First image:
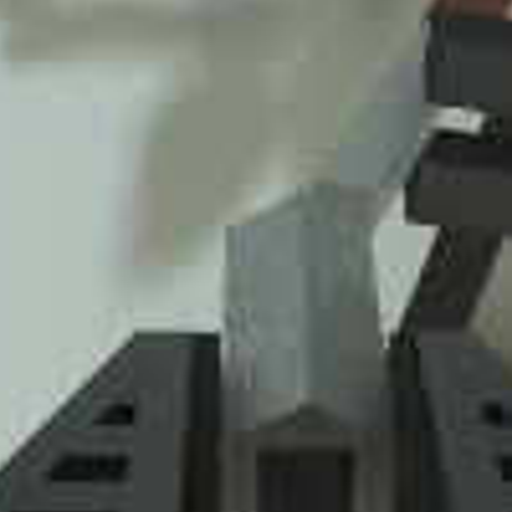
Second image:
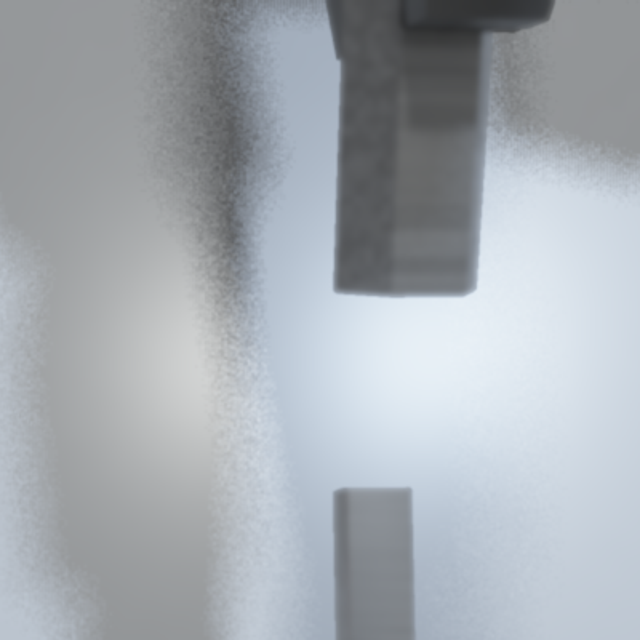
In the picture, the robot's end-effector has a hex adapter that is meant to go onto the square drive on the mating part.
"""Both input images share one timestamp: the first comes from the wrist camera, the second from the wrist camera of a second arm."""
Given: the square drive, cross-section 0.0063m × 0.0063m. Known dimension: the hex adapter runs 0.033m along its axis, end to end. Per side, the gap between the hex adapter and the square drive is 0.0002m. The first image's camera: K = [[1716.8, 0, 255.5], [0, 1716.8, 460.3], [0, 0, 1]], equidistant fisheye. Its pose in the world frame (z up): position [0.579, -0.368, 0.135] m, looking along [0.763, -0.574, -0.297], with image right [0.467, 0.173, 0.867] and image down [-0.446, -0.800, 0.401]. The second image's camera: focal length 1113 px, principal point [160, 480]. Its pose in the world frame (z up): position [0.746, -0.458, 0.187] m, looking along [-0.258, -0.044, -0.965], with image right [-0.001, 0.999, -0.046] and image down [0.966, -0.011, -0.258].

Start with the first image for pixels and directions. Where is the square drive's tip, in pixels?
[339, 213]
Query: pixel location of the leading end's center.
[297, 264]
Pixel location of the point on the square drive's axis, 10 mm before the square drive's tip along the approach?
[312, 256]
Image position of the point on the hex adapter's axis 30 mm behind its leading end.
[305, 459]
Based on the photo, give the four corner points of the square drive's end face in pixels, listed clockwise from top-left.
[313, 177], [376, 192], [366, 250], [304, 234]
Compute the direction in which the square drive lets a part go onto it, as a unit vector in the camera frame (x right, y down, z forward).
[0.29, -0.52, 0.81]
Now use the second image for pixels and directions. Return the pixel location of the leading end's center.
[405, 292]
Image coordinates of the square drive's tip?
[371, 489]
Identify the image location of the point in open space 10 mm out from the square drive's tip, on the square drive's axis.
[369, 385]
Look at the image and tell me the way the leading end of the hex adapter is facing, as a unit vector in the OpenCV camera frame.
[0.00, 0.97, 0.23]
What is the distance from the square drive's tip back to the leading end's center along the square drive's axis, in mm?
18.8 mm
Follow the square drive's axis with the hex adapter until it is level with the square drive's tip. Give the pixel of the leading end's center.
[409, 489]
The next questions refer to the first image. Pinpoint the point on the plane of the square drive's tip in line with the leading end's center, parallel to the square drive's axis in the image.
[349, 182]
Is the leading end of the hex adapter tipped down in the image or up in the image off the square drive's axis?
up
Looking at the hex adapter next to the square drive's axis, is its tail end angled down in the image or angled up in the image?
down
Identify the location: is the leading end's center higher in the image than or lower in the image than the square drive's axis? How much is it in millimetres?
higher, 3.5 mm
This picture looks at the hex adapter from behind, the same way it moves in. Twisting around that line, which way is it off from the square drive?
Counterclockwise.
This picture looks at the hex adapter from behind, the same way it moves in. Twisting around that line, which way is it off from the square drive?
Counterclockwise.
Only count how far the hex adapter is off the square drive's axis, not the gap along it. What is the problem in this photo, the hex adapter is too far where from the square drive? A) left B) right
B
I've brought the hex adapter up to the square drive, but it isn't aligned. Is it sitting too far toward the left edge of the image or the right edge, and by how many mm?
The right edge, 0.9 mm
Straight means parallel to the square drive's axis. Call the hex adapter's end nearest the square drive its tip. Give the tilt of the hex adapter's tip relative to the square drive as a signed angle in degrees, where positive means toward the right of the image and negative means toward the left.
-16.9°
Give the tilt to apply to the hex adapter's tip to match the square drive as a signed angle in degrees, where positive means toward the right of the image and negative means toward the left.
+16.9°
